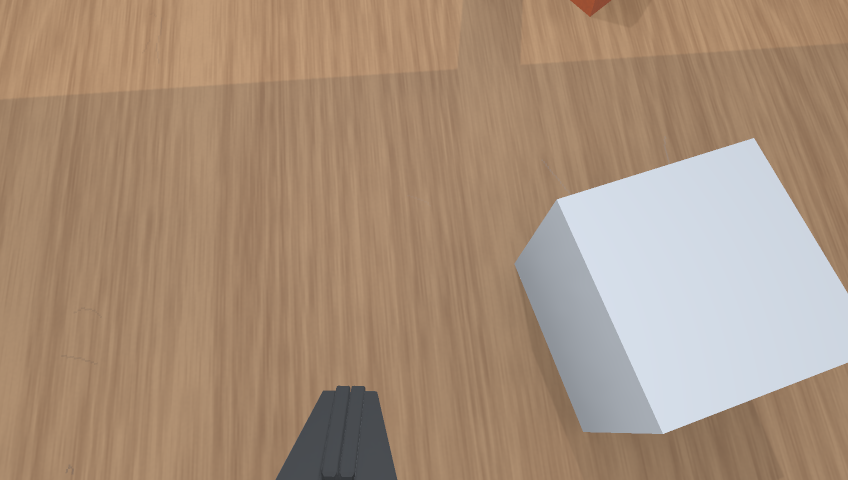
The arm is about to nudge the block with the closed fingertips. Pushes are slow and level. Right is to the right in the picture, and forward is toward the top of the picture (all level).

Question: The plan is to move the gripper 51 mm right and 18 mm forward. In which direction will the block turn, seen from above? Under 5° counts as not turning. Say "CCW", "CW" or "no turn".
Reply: no turn

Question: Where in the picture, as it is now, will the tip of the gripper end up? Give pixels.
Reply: [611, 320]

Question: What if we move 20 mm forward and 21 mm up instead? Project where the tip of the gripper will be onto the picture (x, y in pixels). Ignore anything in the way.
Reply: [345, 280]

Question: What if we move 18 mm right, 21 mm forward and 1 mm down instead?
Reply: [445, 306]

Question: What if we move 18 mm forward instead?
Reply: [354, 321]
